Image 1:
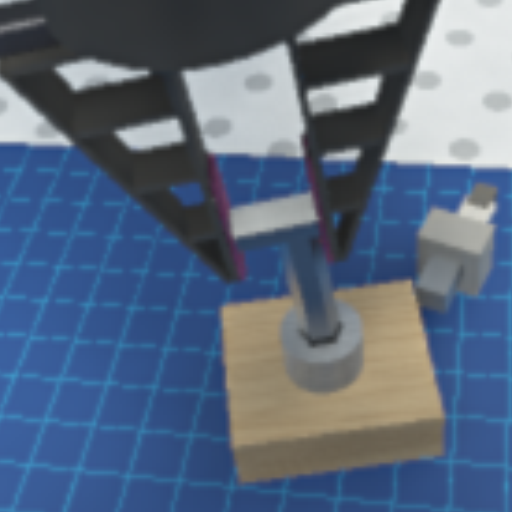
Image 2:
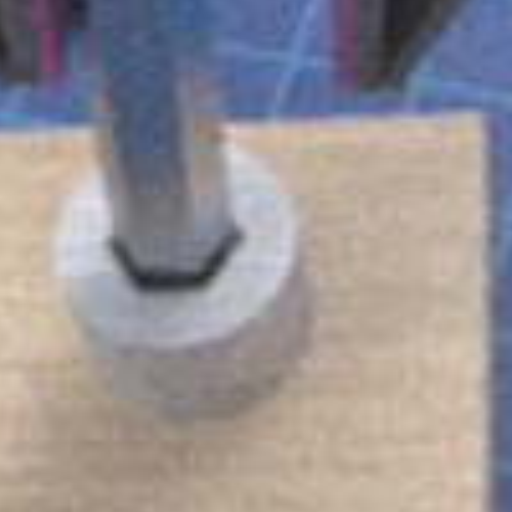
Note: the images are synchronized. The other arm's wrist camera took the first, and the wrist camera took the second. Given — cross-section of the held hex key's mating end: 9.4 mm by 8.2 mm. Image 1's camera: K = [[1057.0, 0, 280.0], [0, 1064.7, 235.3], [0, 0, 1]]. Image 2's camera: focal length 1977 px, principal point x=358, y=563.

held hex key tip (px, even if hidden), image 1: x=320, y=325
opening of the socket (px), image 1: x=320, y=329
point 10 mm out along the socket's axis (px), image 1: x=318, y=301
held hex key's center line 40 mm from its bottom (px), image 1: x=290, y=205
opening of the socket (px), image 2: x=174, y=239
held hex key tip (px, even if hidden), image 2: x=172, y=228
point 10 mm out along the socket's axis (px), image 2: x=151, y=164
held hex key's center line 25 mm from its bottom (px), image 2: x=141, y=18
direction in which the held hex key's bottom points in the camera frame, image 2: [0.00, 0.40, 0.92]
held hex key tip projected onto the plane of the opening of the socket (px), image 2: x=176, y=238
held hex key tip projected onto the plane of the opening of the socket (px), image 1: x=320, y=329
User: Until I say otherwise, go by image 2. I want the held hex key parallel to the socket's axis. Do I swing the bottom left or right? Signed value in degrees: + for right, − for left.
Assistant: +5
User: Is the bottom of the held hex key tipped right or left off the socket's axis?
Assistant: left
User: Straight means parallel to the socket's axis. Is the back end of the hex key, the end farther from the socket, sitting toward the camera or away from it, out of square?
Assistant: Toward the camera
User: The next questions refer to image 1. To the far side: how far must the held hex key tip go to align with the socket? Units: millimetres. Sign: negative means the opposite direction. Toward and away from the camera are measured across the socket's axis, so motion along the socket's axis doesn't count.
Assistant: +0.1
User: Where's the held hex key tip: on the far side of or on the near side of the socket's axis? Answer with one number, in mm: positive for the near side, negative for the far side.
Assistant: +0.1
